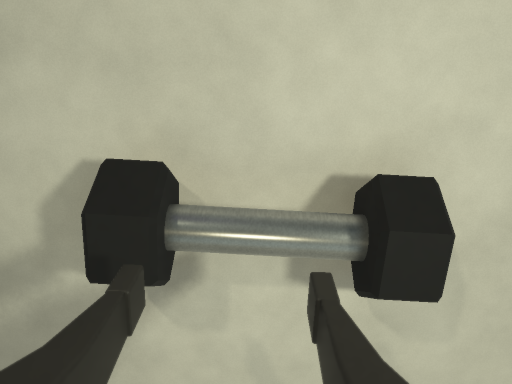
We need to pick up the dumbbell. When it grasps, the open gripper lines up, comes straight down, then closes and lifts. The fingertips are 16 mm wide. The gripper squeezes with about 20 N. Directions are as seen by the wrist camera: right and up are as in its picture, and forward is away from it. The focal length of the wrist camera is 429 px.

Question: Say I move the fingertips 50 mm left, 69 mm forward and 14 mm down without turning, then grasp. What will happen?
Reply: It slips out of the fingers as they lift.
